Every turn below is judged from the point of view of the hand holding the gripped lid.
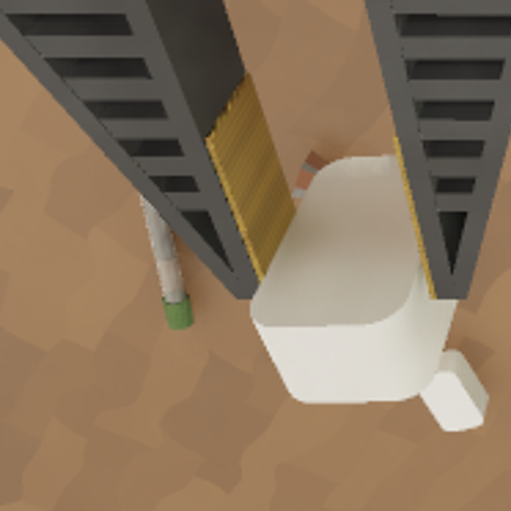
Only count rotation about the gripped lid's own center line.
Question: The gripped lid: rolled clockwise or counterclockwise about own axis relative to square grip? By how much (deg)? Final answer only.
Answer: Clockwise, 2°
